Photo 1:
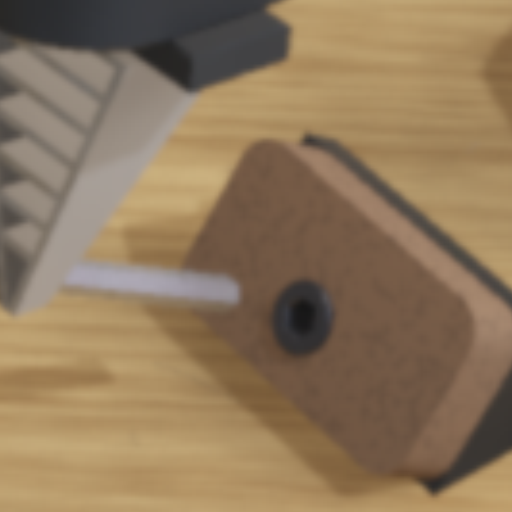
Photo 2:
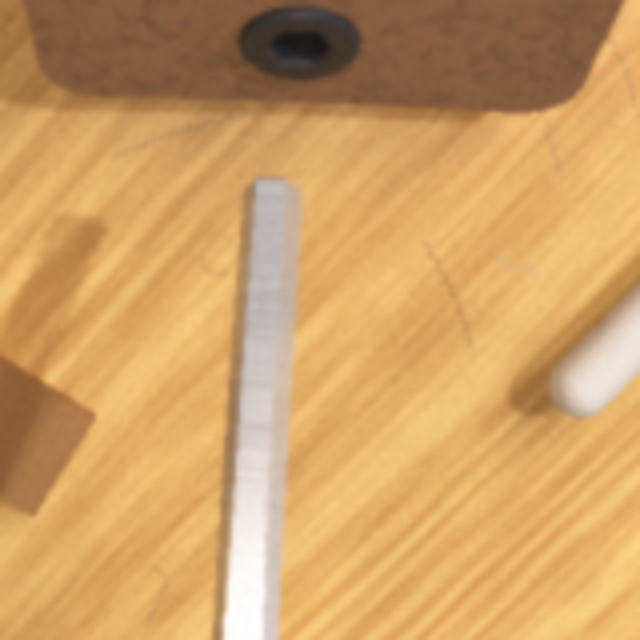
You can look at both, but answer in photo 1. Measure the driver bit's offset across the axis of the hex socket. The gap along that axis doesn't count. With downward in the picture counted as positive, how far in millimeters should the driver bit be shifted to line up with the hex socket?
+2.0 mm

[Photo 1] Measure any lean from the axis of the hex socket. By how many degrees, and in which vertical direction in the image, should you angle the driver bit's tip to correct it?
2° down

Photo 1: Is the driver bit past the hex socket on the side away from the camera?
Yes

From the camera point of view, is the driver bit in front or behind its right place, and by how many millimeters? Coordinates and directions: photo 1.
Behind, 1.7 mm

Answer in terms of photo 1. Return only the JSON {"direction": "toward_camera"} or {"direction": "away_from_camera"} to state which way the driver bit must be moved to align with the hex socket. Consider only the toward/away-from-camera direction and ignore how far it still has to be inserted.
{"direction": "toward_camera"}

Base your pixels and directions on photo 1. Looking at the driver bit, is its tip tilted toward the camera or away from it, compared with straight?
toward
